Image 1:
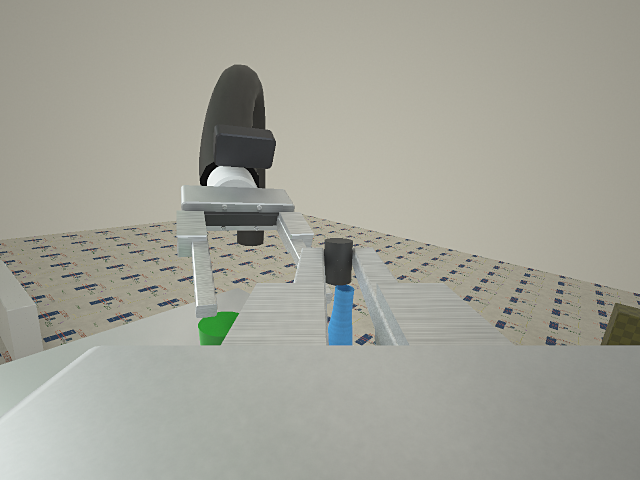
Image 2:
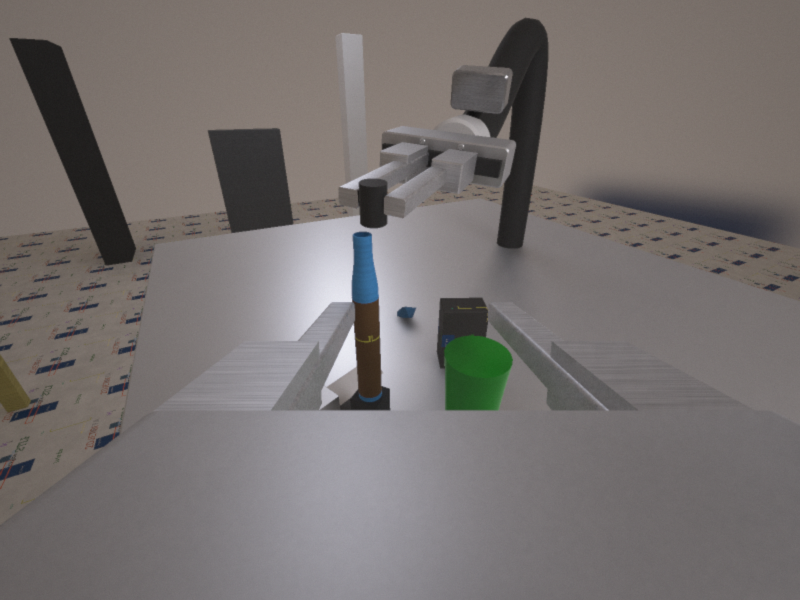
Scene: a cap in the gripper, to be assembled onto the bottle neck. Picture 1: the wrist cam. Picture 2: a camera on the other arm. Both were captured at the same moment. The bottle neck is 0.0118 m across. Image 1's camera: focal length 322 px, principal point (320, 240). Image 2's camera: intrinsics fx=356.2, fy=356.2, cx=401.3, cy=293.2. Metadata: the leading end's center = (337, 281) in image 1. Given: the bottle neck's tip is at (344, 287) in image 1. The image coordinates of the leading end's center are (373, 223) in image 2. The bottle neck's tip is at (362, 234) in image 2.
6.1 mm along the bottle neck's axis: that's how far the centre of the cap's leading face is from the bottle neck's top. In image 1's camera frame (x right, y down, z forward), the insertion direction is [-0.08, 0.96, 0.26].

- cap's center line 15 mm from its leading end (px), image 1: (338, 256)
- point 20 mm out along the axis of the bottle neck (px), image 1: (348, 256)
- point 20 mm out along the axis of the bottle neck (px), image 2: (360, 201)
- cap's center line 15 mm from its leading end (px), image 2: (373, 198)
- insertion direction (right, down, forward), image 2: [0.00, 0.88, 0.47]
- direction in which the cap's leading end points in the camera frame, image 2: [-0.03, 0.83, 0.55]
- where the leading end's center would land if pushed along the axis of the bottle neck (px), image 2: (374, 233)
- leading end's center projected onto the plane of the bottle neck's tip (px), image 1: (336, 290)
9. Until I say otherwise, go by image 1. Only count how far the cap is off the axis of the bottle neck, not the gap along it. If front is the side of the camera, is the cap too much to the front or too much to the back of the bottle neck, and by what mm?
Too much to the front, 5.7 mm.
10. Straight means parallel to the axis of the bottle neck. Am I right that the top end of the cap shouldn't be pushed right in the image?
No
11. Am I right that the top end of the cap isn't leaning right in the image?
Yes
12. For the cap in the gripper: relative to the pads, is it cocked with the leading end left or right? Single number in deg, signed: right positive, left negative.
-1
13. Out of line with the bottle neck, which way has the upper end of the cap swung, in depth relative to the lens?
Away from the lens
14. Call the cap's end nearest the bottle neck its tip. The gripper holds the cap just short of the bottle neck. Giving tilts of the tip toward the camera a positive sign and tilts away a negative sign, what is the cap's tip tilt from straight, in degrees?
+4°
